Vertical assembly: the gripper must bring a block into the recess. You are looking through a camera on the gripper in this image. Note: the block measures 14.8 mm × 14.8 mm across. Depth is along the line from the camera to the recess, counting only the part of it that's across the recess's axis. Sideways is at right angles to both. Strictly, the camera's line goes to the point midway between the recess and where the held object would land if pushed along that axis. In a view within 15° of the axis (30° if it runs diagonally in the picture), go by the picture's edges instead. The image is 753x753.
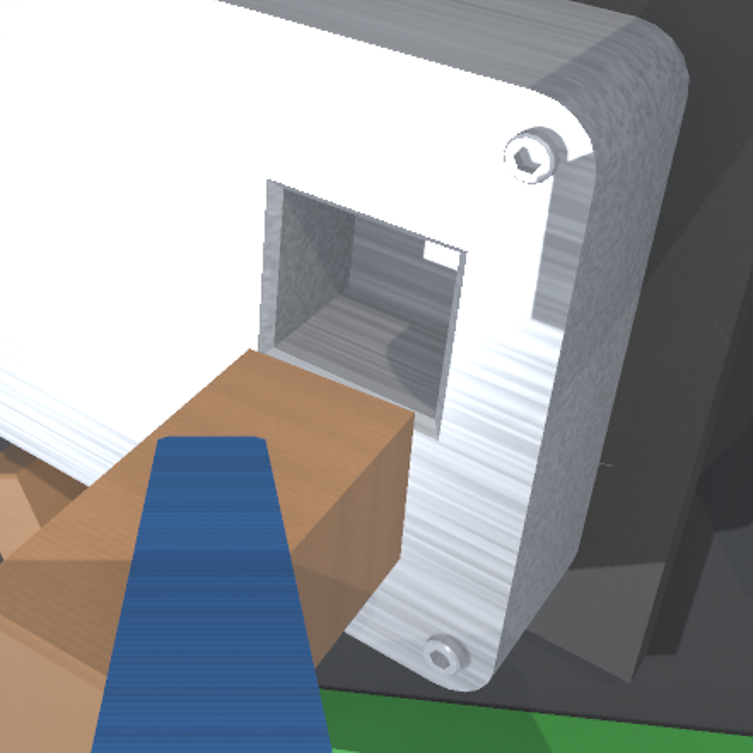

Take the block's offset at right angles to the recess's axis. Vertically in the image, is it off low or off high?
Low
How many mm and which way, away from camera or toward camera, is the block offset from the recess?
8 mm toward the camera.
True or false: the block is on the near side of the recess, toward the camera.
True
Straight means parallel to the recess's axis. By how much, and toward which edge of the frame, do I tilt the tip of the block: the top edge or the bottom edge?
2° toward the bottom edge
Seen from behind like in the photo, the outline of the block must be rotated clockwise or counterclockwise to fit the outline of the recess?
clockwise
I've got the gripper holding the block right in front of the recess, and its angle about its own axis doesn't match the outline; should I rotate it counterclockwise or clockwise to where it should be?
Rotate it 2° clockwise.
